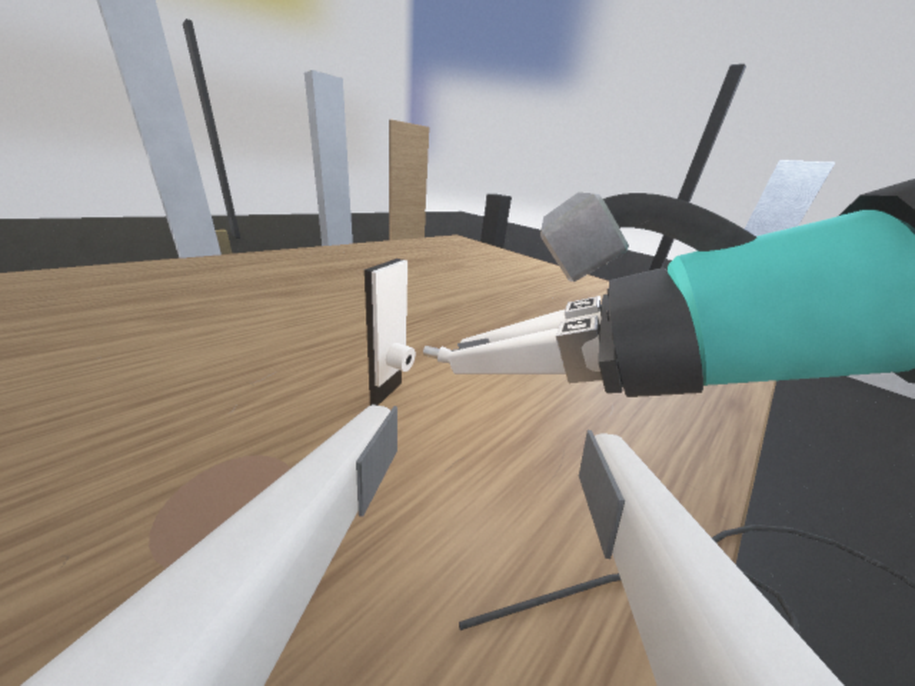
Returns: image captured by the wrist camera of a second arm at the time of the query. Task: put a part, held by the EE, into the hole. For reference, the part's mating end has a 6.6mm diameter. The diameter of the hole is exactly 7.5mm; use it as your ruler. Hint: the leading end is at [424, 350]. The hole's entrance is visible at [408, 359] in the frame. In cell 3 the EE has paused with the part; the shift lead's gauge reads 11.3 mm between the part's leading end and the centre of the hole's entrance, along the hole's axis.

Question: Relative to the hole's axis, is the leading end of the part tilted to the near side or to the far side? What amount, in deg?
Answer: Unclear from this view: probably between 30° to the near side and 5° to the far side. A closer look or another angle would help.
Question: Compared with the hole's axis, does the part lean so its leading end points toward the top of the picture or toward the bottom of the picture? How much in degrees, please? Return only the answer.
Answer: Down, 4°
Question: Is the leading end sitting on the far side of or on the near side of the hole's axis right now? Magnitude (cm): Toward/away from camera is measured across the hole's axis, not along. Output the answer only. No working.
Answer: Near side, 0.60 cm
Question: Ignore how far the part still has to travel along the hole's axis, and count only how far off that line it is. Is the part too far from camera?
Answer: No
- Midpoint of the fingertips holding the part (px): [457, 356]
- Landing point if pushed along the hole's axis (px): [409, 345]
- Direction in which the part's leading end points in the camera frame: [-0.95, -0.23, 0.20]
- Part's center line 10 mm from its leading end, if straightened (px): [439, 355]
